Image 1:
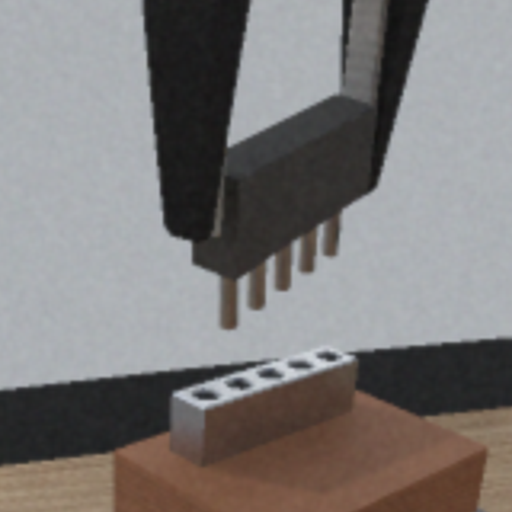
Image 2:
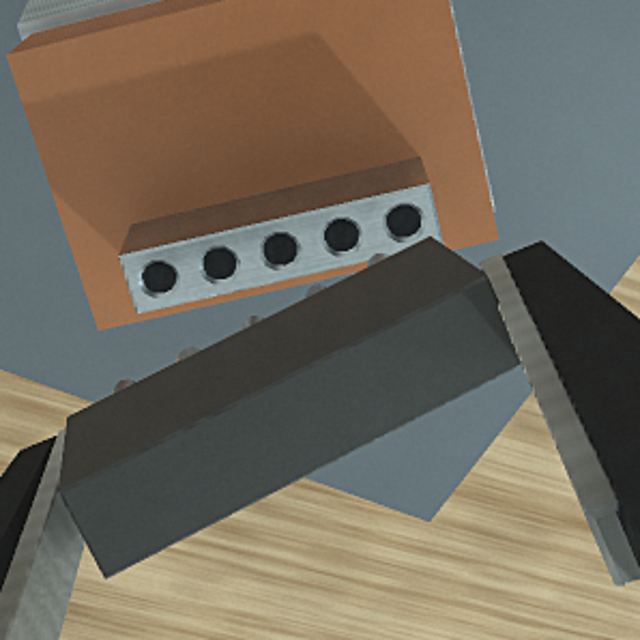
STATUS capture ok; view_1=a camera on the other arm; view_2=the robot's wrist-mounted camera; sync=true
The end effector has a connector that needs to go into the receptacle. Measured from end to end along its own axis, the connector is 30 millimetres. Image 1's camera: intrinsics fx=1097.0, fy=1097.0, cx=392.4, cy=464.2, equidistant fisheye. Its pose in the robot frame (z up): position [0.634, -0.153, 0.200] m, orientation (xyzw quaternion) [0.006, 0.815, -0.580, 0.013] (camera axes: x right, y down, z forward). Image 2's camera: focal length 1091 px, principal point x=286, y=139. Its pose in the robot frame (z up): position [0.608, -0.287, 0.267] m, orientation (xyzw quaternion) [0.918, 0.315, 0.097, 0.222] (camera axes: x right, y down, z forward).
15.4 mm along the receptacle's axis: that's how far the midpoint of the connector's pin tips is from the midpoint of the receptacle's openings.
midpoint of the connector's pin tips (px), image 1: x=281, y=286
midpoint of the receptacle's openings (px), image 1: x=270, y=373
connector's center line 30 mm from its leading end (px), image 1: x=291, y=134
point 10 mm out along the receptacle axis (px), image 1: x=275, y=322
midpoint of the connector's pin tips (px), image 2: x=255, y=328
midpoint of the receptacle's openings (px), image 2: x=280, y=251
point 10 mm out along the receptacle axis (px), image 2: x=279, y=284
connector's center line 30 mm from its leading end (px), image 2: x=298, y=424
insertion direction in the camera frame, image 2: [0.01, -0.29, 0.96]
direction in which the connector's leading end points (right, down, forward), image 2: [-0.15, -0.11, 0.98]
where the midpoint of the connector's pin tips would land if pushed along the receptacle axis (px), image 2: x=259, y=273
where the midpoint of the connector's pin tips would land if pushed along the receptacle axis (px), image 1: x=274, y=366

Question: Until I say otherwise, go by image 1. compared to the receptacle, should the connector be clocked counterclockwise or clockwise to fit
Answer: clockwise

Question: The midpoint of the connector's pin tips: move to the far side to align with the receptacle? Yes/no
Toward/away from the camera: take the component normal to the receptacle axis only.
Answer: no

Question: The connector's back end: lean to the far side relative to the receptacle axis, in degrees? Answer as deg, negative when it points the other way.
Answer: -14.2

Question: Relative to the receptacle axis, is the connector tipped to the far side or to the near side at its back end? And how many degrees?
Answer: near side, 14.2 deg

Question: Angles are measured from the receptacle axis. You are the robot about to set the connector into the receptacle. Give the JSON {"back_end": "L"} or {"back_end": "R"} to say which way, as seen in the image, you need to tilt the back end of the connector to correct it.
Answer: {"back_end": "R"}

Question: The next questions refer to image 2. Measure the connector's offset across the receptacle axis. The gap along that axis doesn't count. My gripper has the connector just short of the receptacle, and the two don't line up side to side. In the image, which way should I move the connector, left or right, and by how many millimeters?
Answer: Right, 2 mm

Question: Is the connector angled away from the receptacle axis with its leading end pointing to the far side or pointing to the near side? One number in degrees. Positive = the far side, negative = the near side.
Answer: 11.4

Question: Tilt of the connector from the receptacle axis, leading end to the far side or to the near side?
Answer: far side
